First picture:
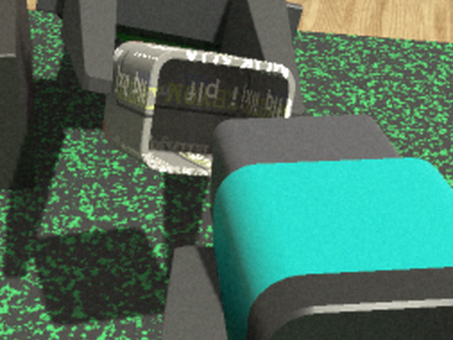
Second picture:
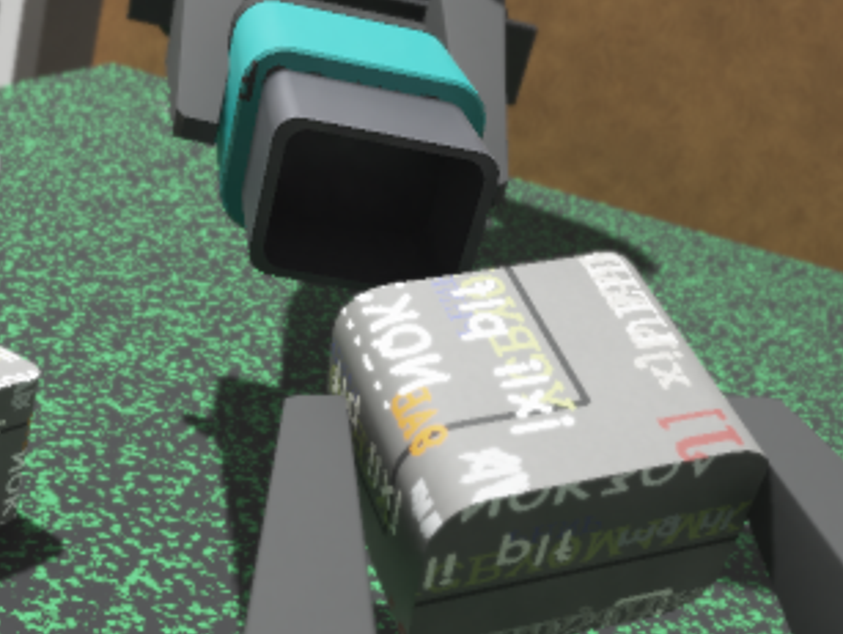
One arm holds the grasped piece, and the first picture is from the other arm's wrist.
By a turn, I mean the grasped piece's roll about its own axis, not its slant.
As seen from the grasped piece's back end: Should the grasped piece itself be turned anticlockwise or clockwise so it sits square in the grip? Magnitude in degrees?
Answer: Anticlockwise, 2.0°
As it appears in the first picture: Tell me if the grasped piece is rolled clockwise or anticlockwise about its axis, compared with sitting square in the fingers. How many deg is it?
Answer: Anticlockwise, 2.0°
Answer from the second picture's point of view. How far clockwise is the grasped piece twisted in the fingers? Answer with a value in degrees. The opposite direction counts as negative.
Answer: 2.0
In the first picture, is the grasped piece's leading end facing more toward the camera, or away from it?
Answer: Toward
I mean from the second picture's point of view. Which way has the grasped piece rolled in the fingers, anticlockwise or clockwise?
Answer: Clockwise
